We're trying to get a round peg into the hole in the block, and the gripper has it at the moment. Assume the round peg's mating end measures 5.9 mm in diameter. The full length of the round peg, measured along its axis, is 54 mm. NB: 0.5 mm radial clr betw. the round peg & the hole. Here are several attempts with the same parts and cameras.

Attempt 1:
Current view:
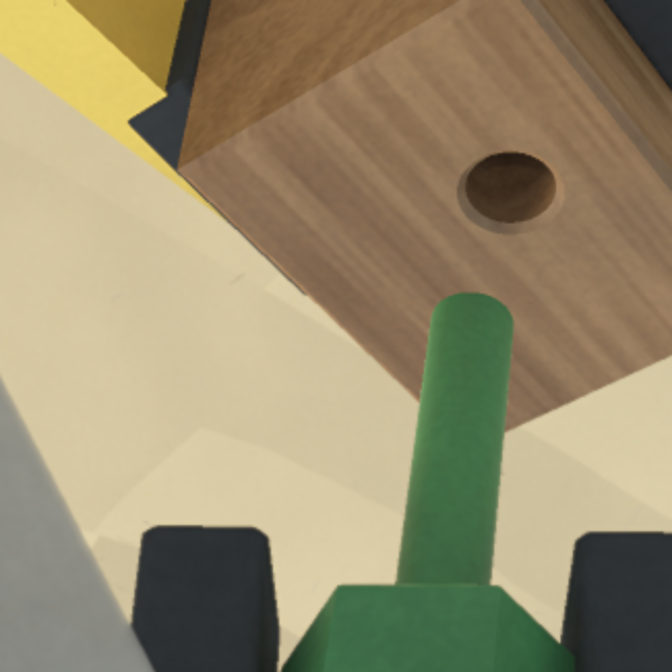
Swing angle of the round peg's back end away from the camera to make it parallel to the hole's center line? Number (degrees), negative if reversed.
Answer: 0
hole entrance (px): (510, 193)
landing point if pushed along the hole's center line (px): (475, 211)
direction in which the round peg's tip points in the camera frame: [0.08, -0.73, 0.67]

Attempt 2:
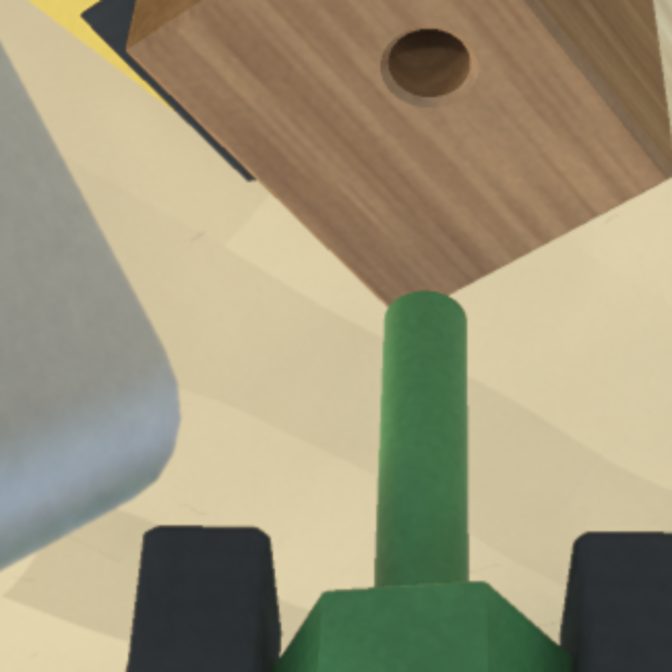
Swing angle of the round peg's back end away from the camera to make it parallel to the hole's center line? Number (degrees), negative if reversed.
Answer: 0
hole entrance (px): (429, 68)
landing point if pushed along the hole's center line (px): (429, 68)
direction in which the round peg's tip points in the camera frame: [-0.01, -0.74, 0.67]

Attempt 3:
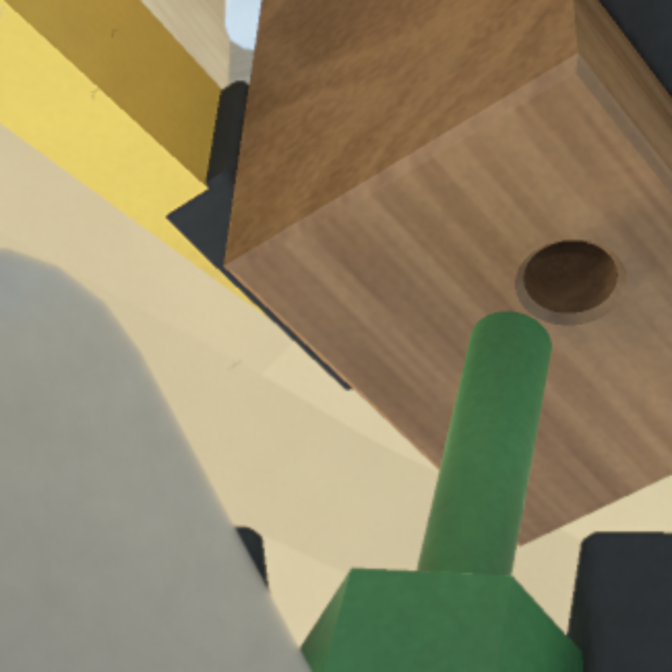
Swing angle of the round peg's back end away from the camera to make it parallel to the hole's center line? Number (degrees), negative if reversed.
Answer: 3
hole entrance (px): (571, 283)
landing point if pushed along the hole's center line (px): (511, 310)
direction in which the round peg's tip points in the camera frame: [0.14, -0.68, 0.72]

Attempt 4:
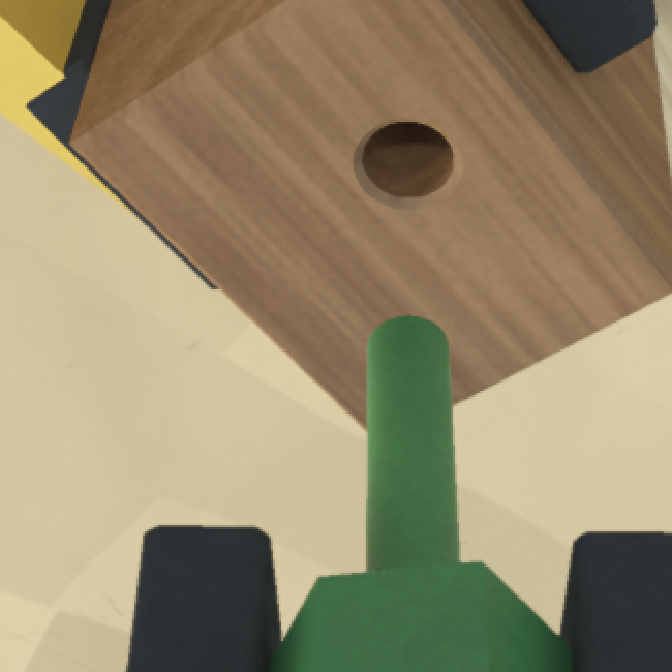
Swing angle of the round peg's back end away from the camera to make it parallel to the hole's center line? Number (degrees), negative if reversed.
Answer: 3
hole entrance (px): (407, 165)
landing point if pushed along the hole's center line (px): (412, 246)
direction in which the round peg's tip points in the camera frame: [-0.04, -0.66, 0.75]

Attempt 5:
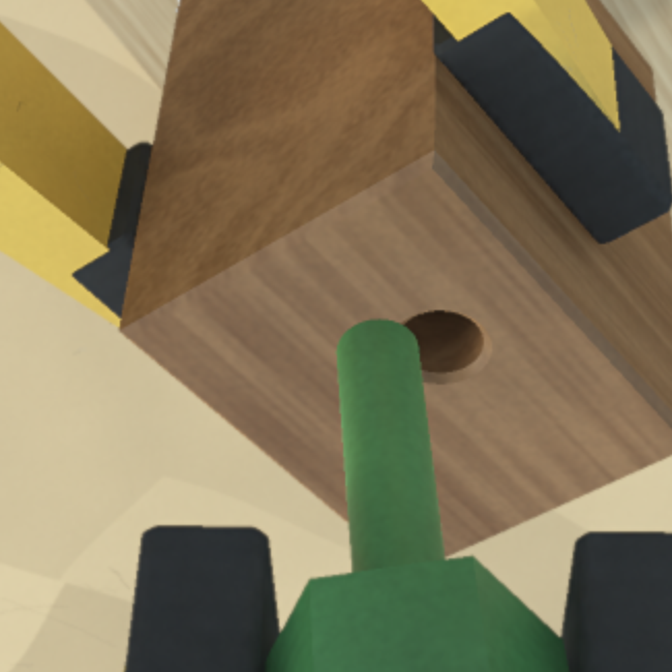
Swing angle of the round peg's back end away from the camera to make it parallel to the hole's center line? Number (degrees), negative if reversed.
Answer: 7
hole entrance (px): (440, 347)
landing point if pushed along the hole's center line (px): (379, 279)
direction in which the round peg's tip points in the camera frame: [-0.10, -0.65, 0.75]
